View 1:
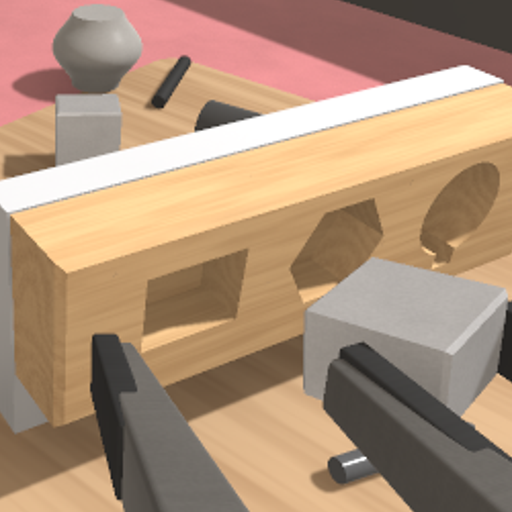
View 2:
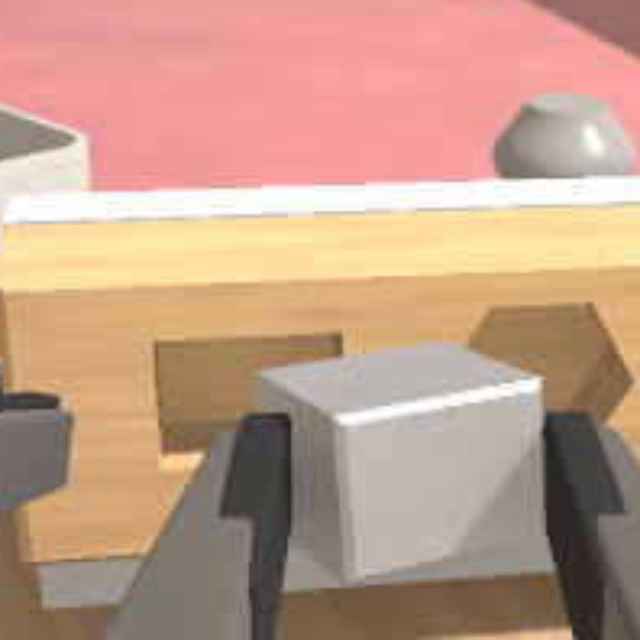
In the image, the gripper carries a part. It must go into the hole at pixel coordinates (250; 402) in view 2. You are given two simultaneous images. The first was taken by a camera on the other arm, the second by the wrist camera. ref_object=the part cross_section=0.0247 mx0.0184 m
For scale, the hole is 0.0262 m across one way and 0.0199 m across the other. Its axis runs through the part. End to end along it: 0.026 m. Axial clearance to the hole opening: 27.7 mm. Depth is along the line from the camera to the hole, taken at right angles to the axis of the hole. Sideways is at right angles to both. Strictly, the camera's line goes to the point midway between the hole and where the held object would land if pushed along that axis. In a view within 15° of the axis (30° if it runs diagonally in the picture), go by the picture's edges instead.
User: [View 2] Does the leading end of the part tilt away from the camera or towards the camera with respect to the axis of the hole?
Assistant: Away
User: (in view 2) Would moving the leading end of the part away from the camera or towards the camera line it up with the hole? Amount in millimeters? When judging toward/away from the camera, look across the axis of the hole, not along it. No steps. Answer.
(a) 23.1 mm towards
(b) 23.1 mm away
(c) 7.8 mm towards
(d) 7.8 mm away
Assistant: d
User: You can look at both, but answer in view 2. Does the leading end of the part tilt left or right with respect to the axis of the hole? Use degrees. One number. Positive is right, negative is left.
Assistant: -18
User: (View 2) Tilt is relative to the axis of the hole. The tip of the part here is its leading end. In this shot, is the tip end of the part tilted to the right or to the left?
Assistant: It's tilted to the left.
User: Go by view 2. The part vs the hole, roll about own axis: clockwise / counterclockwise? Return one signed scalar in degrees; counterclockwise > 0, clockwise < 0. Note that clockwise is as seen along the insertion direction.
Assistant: 1
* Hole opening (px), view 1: [194, 300]
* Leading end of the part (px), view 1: [334, 323]
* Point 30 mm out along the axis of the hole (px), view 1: [286, 384]
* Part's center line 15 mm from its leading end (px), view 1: [412, 346]
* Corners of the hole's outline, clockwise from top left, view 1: [147, 280], [248, 247], [236, 318], [140, 352]
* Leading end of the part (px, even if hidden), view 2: [354, 427]
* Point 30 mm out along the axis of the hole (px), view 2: [260, 509]
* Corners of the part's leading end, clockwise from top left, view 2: [260, 376], [433, 347], [441, 474], [272, 509]
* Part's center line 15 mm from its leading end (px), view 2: [405, 456]
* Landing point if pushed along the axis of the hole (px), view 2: [333, 337]
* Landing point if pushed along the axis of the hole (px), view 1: [243, 251]
